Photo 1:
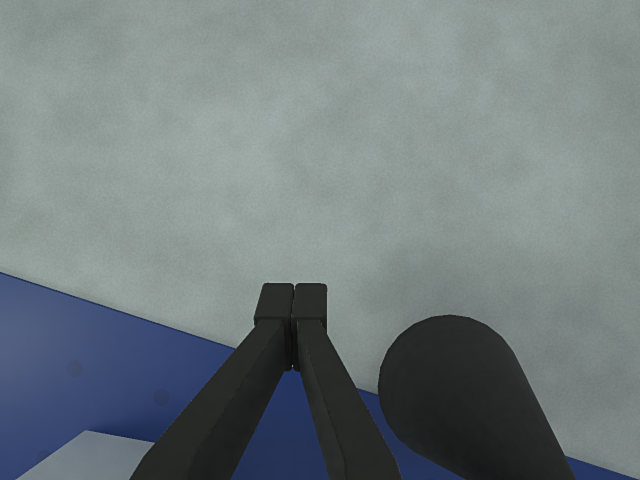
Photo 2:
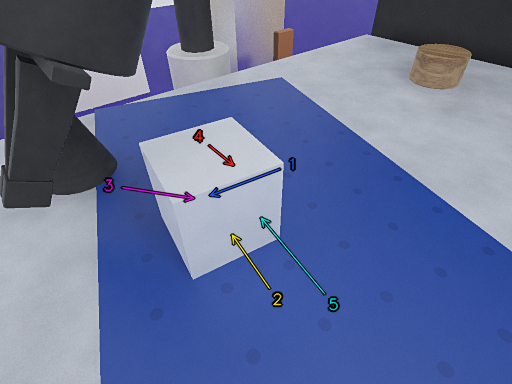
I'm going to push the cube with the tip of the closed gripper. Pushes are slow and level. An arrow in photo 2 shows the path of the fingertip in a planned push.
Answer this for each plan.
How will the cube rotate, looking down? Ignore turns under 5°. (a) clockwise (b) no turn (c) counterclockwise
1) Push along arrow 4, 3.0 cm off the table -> a
